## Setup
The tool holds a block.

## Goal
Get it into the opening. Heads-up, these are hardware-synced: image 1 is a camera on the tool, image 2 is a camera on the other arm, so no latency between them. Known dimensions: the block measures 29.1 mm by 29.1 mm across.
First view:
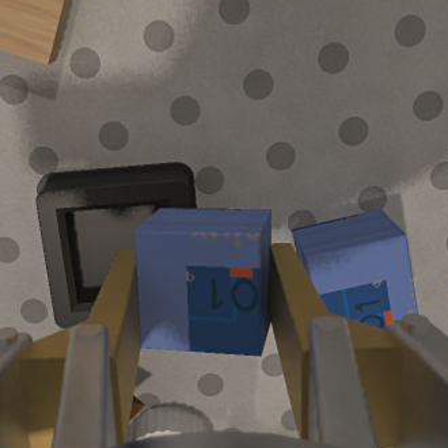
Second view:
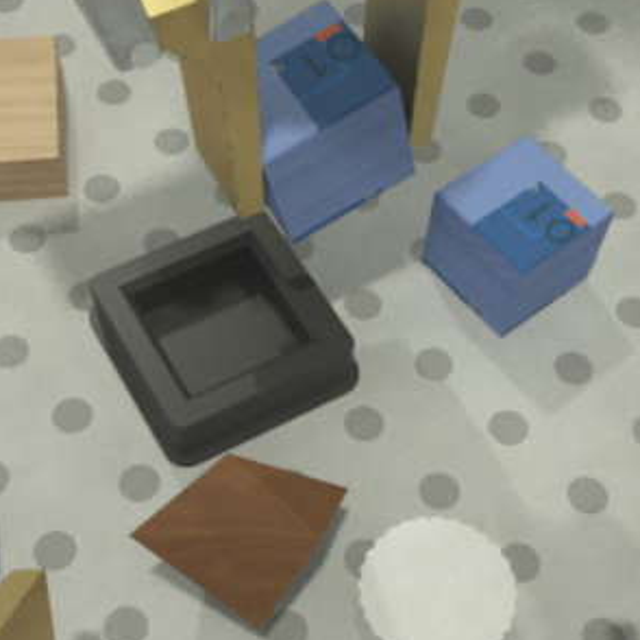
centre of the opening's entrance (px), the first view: (119, 257)
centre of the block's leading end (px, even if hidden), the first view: (216, 261)
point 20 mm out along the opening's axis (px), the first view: (113, 284)
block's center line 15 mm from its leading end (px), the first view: (205, 279)
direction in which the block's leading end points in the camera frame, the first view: [0.24, -0.22, 0.95]
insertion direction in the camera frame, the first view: [0.00, -0.30, 0.95]
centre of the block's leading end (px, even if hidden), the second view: (322, 166)
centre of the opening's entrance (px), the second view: (220, 311)
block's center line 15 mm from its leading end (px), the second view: (306, 115)
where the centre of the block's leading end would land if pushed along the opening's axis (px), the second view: (317, 243)
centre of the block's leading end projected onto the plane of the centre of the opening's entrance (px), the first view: (211, 230)

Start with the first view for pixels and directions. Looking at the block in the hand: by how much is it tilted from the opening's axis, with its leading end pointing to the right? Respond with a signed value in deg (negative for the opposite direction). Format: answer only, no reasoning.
+14

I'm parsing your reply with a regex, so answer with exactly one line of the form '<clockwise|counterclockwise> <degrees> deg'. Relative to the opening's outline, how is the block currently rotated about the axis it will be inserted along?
clockwise 2 deg

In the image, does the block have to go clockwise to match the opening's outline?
No.

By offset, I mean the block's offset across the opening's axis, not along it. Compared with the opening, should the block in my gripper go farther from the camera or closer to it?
It should go farther from the camera.

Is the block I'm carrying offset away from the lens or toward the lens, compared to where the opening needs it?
It's offset toward the lens.

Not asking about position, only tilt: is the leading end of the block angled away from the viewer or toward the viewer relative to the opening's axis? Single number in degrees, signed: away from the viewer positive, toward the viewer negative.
+4

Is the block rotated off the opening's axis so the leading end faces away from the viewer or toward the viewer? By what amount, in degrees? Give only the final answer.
4° away
